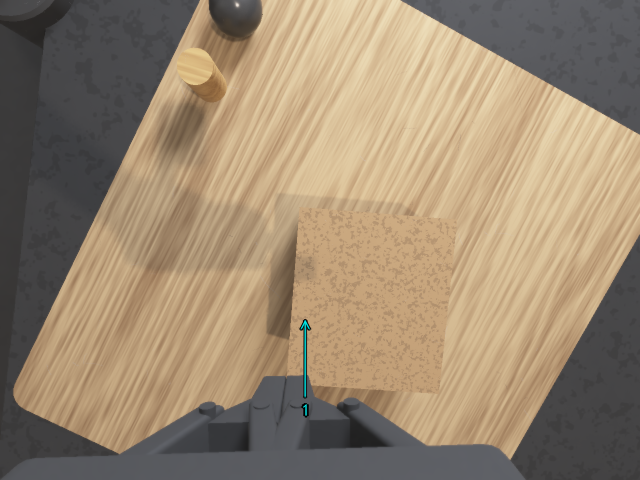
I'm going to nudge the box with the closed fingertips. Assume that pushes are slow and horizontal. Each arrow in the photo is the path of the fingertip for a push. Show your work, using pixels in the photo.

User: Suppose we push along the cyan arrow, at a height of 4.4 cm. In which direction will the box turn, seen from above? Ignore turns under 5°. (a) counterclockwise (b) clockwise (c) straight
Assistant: Center of mass: (362, 289)
Path: (305, 396) to (305, 321)
Looking along the push, its line passes 4.6 cm left of the center of mass.
Pushing on the left turns it clockwise.
Answer: b
